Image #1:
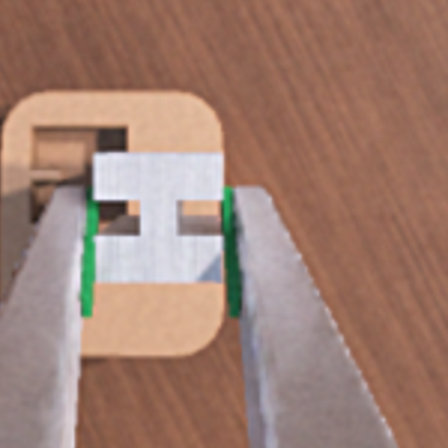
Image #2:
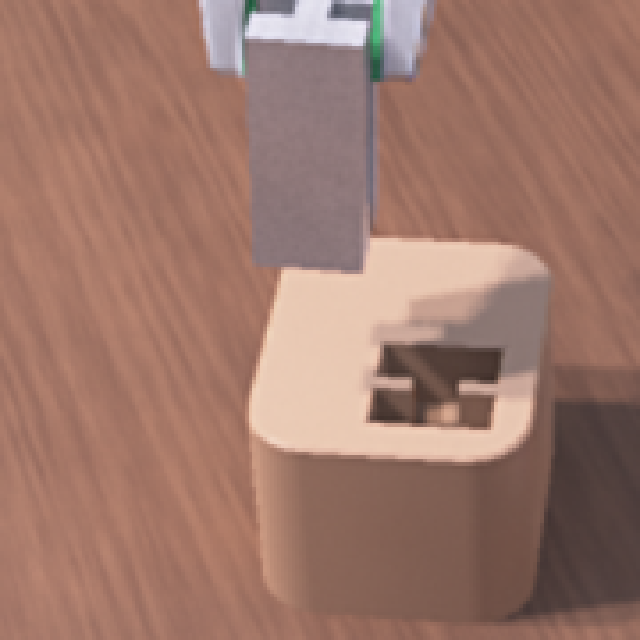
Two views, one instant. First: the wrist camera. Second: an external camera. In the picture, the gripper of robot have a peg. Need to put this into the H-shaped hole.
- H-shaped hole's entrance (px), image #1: [78, 174]
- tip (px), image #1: [170, 200]
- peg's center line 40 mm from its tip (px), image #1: [159, 216]
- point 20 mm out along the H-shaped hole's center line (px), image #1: [69, 176]
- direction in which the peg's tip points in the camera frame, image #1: [0.07, 0.05, 1.00]
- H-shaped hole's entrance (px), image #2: [436, 384]
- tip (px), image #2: [316, 235]
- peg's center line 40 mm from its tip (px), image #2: [312, 23]
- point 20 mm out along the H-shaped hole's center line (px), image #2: [432, 289]
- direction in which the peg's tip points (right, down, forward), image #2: [0.01, 0.72, 0.69]
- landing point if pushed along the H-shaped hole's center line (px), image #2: [325, 360]
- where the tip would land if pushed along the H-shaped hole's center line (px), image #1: [169, 194]

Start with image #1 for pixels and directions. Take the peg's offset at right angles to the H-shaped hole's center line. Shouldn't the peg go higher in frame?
Yes

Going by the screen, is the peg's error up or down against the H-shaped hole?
The error is down on the screen.

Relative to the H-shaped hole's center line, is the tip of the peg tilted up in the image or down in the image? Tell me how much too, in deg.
0°

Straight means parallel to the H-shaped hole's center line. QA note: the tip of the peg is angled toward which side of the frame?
Right

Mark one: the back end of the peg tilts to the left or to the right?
left

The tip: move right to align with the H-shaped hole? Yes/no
no

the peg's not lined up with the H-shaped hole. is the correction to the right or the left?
to the left

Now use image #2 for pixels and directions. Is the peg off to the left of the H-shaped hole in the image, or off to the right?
It's off to the left.

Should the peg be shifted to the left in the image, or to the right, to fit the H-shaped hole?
It should be shifted to the right.
